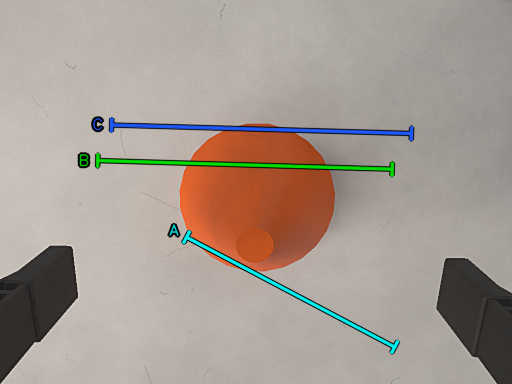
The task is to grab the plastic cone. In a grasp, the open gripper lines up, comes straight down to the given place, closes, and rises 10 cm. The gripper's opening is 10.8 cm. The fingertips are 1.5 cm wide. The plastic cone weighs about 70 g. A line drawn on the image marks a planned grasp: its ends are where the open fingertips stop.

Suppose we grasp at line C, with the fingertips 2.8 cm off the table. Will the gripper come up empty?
Yes
